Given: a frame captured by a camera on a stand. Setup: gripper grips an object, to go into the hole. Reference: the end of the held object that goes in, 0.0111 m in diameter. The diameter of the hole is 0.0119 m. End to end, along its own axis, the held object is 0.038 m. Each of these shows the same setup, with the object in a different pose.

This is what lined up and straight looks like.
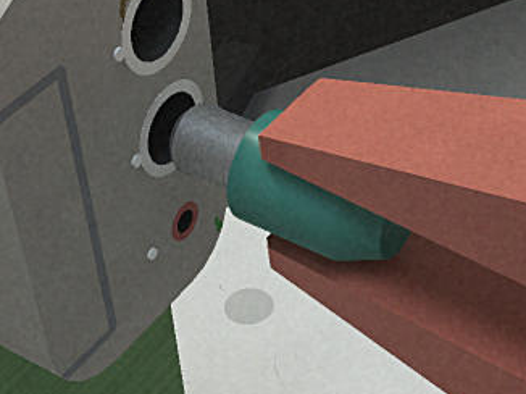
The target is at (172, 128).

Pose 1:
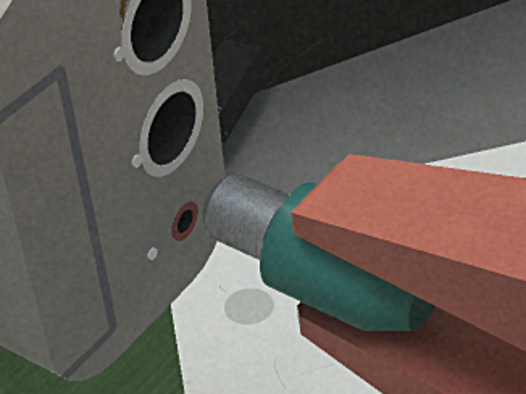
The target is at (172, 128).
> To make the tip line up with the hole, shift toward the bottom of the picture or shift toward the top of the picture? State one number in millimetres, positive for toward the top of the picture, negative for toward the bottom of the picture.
8
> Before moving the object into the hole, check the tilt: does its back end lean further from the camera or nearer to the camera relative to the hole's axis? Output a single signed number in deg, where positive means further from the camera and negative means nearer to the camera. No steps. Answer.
1.0
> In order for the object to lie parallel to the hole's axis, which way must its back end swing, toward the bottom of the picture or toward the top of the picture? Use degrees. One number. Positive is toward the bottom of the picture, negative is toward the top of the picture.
-0.6

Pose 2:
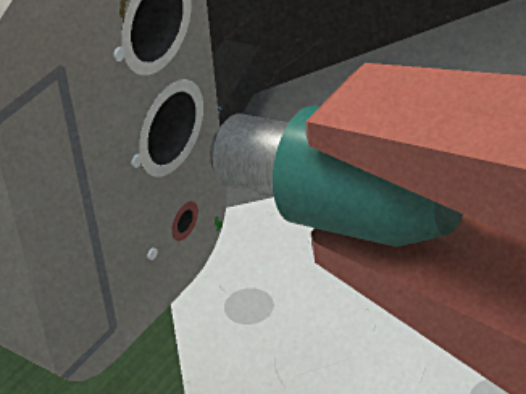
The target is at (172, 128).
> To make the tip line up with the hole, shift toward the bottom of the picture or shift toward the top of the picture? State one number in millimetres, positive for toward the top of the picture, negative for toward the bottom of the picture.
0
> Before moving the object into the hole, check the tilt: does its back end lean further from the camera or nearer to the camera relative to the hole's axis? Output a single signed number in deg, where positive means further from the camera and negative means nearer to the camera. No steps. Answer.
-4.1
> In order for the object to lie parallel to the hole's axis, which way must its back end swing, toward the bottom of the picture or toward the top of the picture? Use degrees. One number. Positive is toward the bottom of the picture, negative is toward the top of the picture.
9.0

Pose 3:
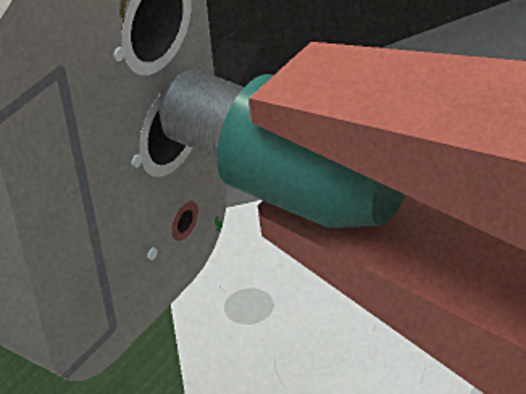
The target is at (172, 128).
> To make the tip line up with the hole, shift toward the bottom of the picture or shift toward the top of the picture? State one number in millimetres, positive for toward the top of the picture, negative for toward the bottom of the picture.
-4
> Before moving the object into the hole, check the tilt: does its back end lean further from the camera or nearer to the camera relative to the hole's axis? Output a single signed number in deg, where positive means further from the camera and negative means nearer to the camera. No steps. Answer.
0.0
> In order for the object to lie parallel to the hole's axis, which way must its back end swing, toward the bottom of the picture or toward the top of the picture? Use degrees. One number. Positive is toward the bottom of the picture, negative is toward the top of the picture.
0.0

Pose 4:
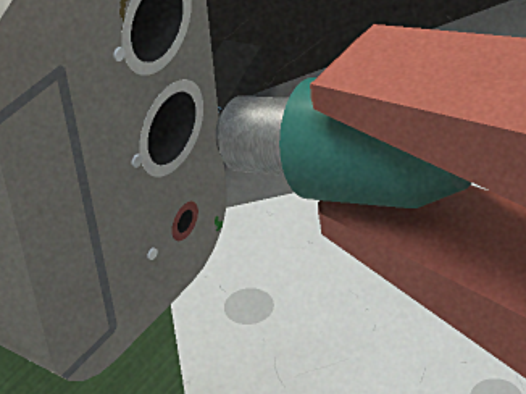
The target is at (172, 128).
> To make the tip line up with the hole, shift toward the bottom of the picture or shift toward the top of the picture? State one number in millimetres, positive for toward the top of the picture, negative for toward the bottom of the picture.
-3
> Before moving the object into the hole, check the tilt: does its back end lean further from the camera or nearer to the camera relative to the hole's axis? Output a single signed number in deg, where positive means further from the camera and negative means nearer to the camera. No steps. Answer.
-6.4
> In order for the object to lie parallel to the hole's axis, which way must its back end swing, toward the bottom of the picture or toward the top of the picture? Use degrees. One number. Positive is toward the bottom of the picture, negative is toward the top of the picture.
15.0
